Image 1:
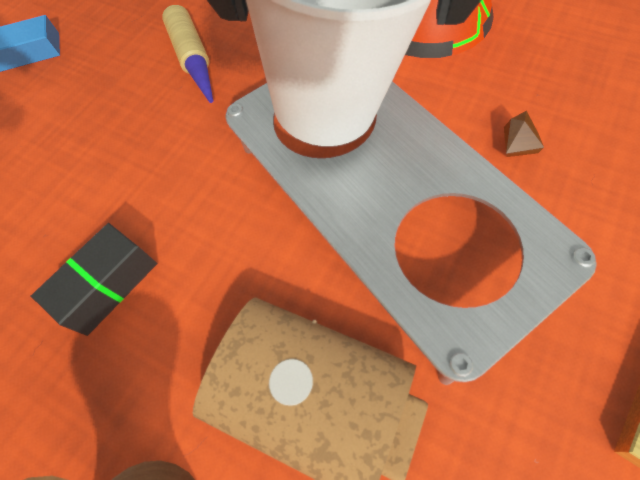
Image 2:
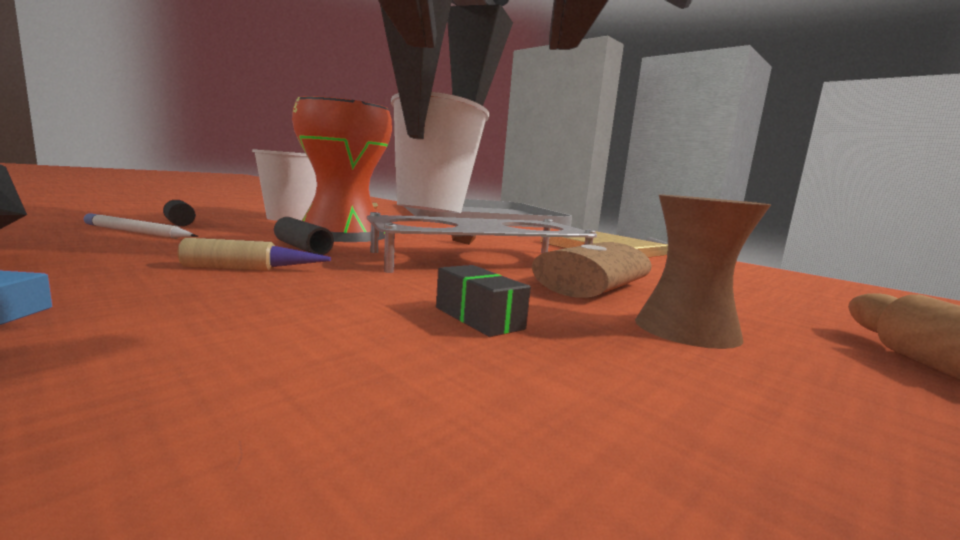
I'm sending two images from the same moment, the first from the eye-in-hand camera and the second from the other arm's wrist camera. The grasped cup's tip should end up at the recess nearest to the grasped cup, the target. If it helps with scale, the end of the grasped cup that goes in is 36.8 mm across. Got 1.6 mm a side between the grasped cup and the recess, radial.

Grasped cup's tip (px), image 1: [324, 105]
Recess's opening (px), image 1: [324, 116]
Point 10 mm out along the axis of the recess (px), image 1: [322, 96]
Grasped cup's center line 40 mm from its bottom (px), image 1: [334, 2]
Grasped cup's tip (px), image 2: [429, 208]
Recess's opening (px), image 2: [424, 222]
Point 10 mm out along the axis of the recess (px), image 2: [425, 205]
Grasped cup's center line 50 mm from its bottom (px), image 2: [439, 120]
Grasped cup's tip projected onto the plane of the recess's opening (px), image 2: [428, 223]
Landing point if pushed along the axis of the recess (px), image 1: [326, 120]
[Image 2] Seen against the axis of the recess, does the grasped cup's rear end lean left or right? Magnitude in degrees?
Right, 4 degrees
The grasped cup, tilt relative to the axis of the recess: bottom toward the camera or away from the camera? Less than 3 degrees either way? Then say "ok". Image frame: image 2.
Toward
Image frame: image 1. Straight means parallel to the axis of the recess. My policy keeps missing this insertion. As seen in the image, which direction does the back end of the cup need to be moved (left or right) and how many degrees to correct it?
Left, 9 degrees
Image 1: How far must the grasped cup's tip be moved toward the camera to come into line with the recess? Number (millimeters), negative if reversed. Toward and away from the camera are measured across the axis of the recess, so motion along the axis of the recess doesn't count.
-2.4
